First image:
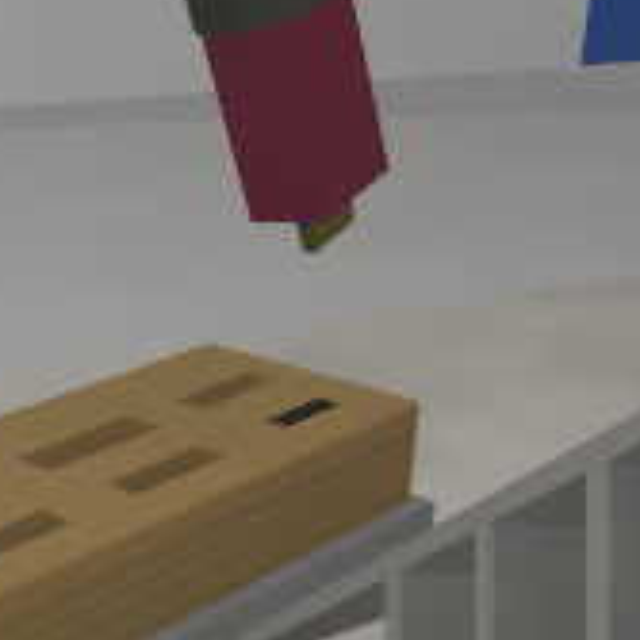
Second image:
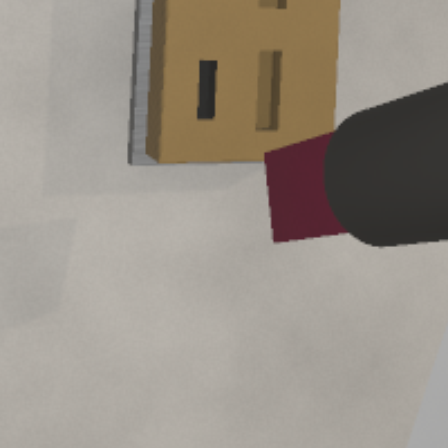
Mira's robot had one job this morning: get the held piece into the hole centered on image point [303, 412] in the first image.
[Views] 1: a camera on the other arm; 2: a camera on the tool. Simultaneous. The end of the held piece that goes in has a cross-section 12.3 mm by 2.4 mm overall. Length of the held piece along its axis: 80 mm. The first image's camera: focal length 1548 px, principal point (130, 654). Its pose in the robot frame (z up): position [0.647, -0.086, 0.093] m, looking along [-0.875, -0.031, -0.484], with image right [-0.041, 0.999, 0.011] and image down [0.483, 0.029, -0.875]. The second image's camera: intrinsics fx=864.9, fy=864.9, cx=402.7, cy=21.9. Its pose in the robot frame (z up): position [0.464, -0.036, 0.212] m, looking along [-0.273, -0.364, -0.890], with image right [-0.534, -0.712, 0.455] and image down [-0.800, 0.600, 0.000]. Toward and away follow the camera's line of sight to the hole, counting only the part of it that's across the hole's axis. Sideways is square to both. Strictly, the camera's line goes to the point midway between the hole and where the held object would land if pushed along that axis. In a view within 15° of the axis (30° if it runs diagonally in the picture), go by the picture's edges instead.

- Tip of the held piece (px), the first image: (330, 236)
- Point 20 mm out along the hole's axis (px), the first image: (312, 283)
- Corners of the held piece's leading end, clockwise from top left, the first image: (304, 252), (343, 220), (355, 220), (316, 252)
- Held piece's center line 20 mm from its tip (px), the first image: (300, 114)
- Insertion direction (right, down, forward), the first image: [-0.01, 0.87, 0.48]
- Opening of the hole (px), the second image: (207, 89)
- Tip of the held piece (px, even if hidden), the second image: (283, 197)
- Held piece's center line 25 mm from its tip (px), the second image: (345, 184)
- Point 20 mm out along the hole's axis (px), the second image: (230, 96)
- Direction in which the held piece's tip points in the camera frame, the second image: [-0.59, 0.26, 0.76]
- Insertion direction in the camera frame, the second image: [-0.46, 0.00, 0.89]
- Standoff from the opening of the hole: 20.8 mm
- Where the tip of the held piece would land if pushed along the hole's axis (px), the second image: (254, 182)
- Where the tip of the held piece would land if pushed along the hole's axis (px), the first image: (321, 361)
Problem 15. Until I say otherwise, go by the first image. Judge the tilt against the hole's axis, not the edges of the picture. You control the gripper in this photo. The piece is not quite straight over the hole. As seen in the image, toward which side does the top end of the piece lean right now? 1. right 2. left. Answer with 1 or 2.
2
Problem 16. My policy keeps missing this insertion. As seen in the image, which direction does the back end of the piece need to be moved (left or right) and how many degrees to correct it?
Right, 17 degrees
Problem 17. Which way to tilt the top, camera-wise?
Away from the camera.
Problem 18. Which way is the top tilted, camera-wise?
Toward the camera.
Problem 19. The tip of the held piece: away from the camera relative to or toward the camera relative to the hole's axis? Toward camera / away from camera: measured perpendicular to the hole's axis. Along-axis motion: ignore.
Away
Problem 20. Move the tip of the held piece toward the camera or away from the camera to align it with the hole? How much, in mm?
Toward, 25.1 mm
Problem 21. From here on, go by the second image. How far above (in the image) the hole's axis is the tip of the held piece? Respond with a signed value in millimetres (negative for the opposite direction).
-15.4
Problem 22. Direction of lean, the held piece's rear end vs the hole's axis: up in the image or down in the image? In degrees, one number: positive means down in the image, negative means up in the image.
-18
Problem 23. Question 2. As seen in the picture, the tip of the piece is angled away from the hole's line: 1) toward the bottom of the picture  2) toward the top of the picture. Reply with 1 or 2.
1
